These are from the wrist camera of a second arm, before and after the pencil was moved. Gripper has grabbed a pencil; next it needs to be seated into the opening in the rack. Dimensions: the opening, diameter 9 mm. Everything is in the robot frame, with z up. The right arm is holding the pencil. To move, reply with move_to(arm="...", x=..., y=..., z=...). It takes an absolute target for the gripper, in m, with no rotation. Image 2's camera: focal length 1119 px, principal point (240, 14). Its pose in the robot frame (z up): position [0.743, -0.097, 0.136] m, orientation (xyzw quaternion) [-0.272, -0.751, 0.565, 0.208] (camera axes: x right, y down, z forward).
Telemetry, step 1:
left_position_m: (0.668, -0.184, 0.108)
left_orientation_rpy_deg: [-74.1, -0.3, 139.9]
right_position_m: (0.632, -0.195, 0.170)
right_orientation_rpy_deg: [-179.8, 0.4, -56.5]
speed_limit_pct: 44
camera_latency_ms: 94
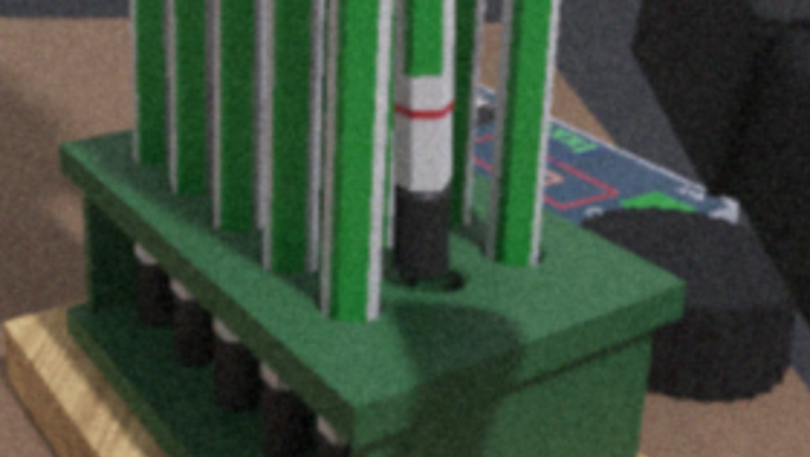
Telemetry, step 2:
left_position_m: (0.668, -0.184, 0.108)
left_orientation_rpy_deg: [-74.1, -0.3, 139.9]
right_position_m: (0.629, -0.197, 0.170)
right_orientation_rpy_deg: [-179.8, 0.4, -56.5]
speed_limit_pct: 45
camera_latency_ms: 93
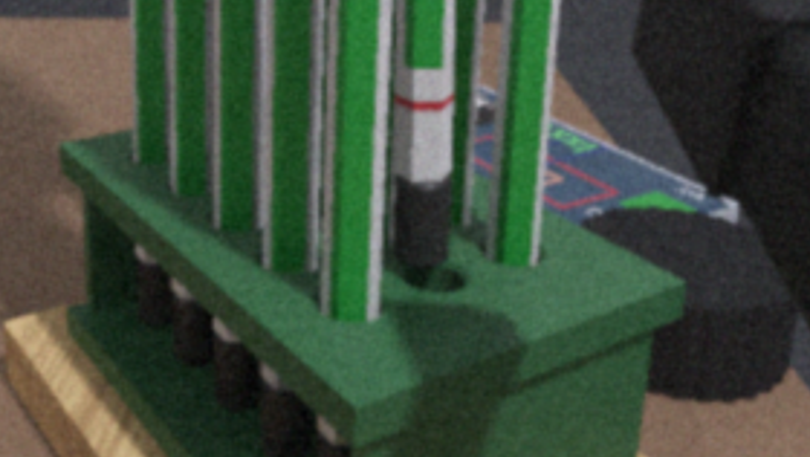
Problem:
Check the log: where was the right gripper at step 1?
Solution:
(0.632, -0.195, 0.170)

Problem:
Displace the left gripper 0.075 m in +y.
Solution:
move_to(arm="left", x=0.668, y=-0.109, z=0.108)
